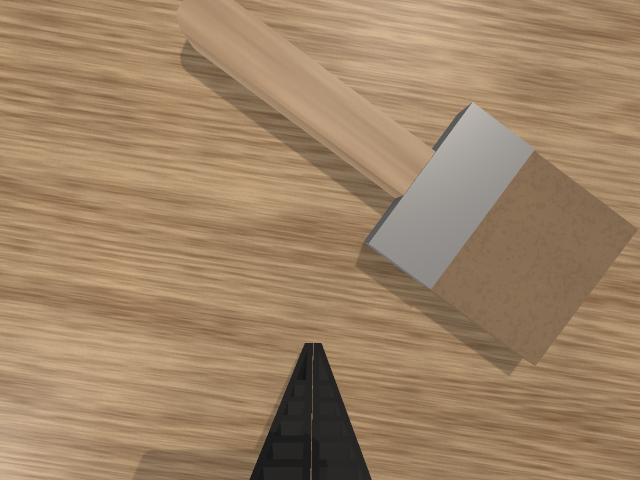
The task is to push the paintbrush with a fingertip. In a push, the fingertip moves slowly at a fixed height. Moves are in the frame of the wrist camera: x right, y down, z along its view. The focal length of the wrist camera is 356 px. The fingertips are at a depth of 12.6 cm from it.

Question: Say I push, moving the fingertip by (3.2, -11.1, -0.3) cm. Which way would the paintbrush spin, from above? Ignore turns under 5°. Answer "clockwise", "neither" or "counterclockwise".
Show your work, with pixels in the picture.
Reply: The push goes from (312, 361) to (406, 44).
In the picture, it goes mostly up.
The center of mass is at (430, 187).
The push's line passes left of the center of mass.
Pushing up, left of the center of mass, turns it clockwise.
Answer: clockwise
